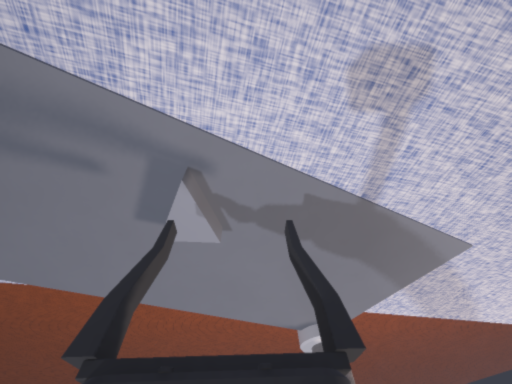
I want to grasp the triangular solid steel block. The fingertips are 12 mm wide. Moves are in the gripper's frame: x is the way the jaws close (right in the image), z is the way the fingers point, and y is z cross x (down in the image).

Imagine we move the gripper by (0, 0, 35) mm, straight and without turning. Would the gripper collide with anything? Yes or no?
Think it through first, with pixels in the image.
Path of the gripper's tip: (231, 226) to (233, 194)
Height above the table: 42 mm to 7 mm
After 25 mm, a finger hits the triangular solid steel block at (180, 208).
Answer: Yes

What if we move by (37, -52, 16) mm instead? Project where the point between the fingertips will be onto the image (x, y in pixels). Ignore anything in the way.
(291, 144)

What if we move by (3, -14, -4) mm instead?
(234, 215)
